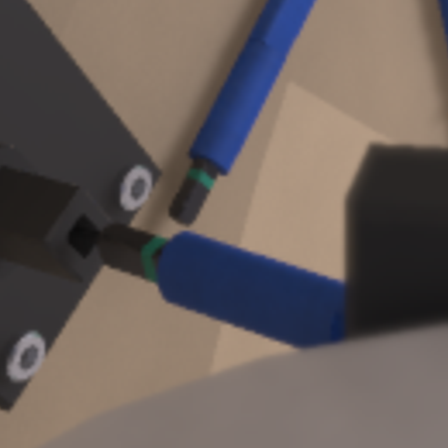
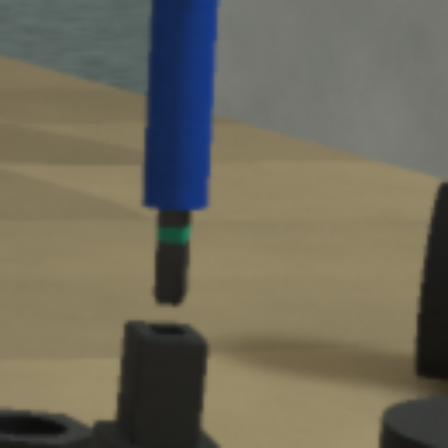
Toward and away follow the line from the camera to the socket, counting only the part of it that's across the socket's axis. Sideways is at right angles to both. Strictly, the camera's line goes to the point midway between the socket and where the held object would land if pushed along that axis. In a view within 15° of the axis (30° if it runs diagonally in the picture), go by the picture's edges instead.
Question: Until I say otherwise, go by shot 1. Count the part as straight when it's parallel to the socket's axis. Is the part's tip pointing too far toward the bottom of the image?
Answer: No
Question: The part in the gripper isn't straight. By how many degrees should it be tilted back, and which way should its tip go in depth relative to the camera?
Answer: 2°, tip toward the camera
